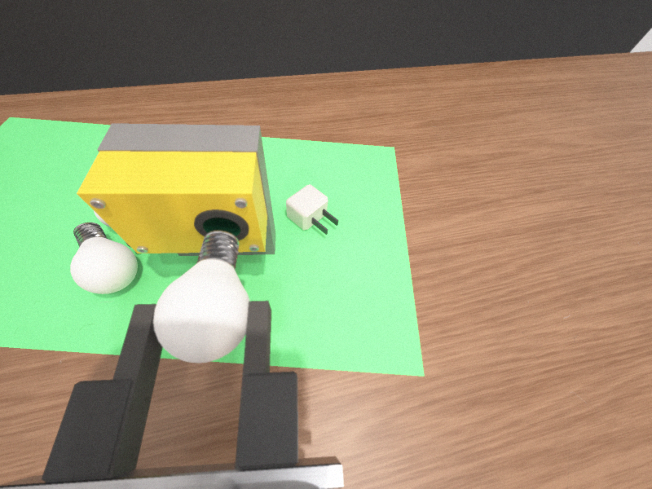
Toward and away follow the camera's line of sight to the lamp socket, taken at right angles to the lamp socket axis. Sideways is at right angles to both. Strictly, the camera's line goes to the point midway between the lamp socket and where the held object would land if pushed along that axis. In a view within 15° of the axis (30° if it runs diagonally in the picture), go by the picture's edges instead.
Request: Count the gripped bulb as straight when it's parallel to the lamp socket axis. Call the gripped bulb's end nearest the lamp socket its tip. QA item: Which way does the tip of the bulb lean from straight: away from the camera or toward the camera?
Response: The tip leans 6° away from the camera.
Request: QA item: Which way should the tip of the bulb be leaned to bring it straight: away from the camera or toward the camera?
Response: The tip should be leaned 6° toward the camera.
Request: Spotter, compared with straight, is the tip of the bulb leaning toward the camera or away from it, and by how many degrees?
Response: Away from the camera, 6°
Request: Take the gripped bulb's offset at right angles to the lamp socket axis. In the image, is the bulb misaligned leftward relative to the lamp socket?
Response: No
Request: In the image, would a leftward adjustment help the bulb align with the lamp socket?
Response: Yes
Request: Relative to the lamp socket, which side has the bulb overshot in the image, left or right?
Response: Right
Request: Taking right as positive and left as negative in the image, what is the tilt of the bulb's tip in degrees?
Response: 3°
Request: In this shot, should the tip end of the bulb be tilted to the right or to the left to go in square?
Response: It should be tilted to the left.
